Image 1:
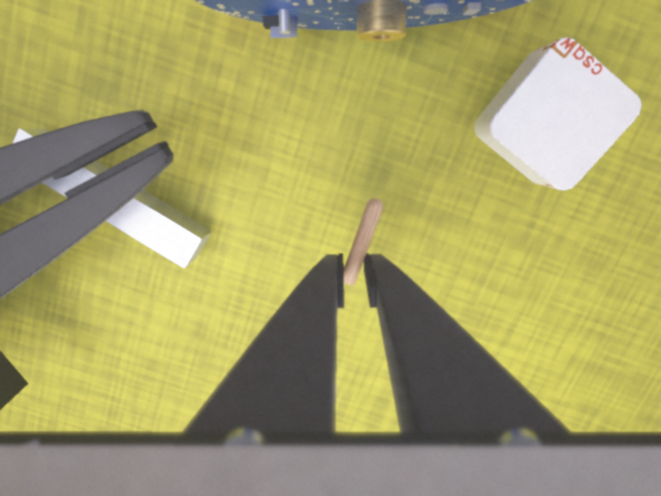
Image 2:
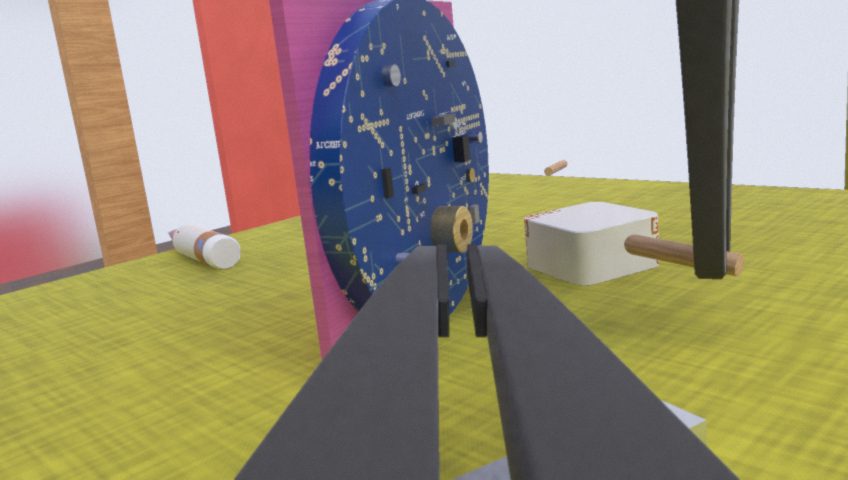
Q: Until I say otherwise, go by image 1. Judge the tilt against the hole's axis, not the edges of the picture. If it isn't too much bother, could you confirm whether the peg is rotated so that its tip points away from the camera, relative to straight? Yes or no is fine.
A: No
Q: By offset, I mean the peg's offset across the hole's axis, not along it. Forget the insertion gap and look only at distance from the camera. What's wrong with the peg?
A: Too far from the camera.
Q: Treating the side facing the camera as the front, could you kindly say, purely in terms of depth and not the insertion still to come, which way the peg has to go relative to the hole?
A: Toward the front
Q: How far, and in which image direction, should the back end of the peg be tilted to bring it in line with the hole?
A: 19° to the right
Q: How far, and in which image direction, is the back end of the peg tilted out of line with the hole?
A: 19° to the left
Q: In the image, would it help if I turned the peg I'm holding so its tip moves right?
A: No
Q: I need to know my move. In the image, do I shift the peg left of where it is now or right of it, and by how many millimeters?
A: Right of it, 0.8 mm
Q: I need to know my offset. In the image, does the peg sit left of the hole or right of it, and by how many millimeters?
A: Left of it, 0.8 mm
